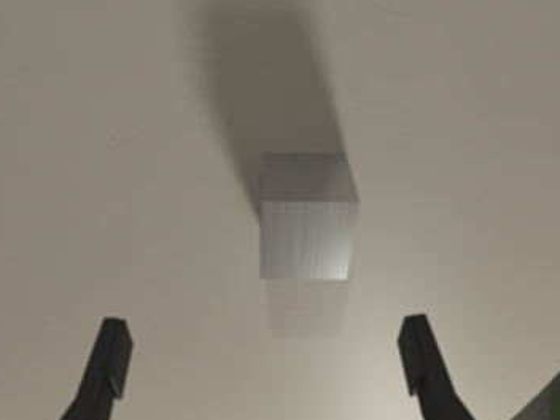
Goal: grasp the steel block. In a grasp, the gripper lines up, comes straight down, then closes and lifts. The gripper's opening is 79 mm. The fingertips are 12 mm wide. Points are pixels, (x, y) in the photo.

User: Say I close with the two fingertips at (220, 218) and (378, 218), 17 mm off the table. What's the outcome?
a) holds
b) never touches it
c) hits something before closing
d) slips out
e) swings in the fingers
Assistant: a
